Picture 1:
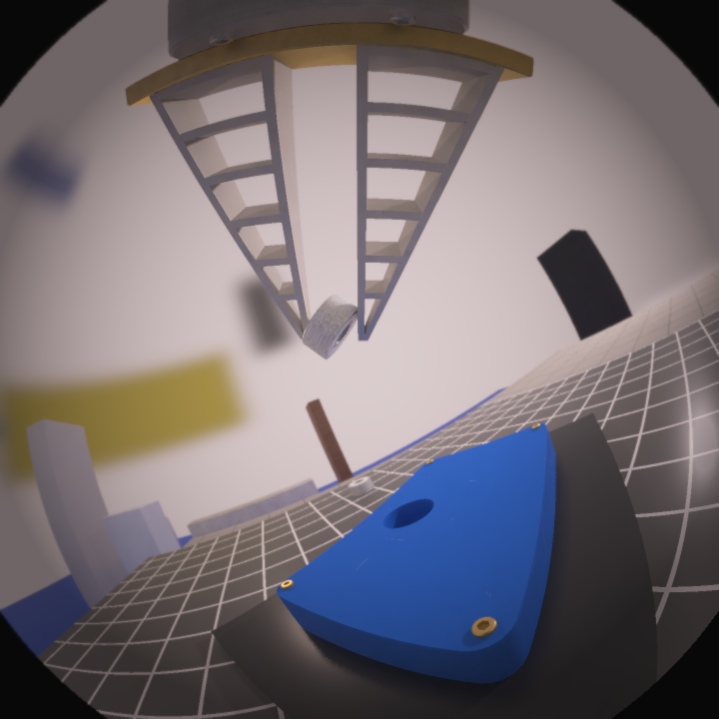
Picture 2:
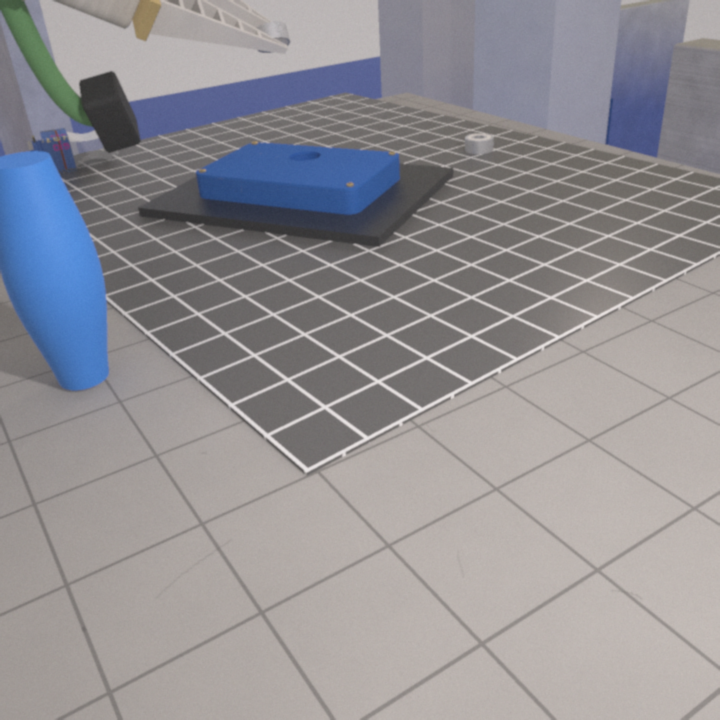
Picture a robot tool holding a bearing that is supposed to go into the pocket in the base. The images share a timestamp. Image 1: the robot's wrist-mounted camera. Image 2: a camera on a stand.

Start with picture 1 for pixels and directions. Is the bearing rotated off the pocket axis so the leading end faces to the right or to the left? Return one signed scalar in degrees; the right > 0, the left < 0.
31

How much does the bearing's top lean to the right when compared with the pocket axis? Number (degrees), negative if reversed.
-31

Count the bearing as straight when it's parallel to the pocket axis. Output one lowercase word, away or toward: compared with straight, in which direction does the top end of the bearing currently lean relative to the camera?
toward

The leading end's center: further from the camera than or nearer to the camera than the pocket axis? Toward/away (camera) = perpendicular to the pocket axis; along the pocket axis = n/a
nearer

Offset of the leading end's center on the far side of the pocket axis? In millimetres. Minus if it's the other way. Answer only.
-13.9

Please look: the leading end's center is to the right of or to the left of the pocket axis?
right

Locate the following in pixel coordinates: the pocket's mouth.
(408, 513)

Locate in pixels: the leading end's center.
(343, 334)

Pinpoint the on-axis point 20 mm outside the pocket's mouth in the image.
(389, 471)

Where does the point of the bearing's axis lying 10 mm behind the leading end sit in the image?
(320, 319)

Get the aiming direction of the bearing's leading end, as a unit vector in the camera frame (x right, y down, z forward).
[0.82, 0.57, -0.05]

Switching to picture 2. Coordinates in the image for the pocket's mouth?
(304, 156)

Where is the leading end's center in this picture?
(273, 45)

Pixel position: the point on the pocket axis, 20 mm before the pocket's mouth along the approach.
(301, 126)

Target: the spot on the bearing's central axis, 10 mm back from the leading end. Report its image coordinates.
(269, 29)

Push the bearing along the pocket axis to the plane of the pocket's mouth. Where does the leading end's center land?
(286, 160)

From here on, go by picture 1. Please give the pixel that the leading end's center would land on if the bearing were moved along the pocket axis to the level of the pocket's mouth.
(426, 520)

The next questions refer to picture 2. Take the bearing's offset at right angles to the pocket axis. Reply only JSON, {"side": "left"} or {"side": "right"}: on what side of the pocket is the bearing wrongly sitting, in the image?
{"side": "left"}

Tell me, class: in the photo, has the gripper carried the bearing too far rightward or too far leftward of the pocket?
It has carried it too far leftward.
